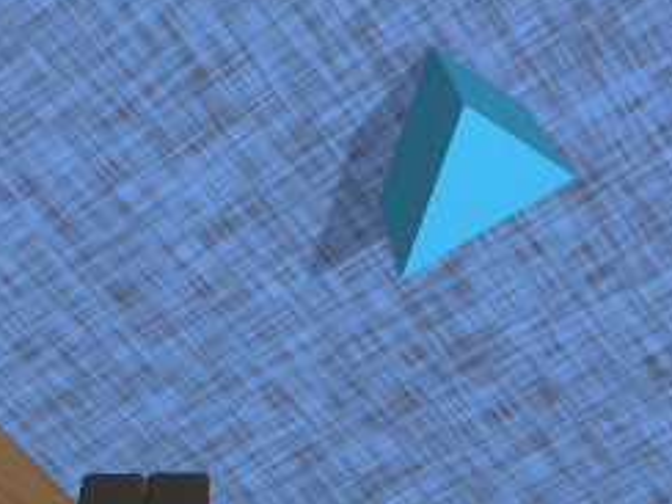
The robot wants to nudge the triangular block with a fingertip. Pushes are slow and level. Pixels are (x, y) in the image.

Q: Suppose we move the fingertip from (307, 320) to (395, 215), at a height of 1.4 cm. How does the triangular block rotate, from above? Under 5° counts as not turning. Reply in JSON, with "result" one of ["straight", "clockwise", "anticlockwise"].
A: {"result": "straight"}
